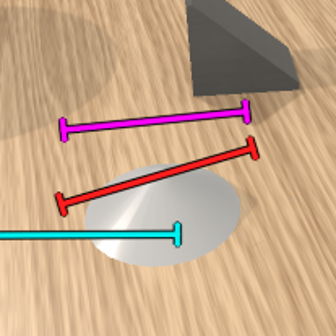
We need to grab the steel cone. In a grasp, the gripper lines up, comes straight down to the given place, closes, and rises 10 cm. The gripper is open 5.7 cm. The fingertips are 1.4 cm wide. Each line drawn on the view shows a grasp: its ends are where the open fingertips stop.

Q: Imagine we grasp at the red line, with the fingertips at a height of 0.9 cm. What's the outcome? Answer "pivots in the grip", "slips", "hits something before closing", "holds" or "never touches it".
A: slips
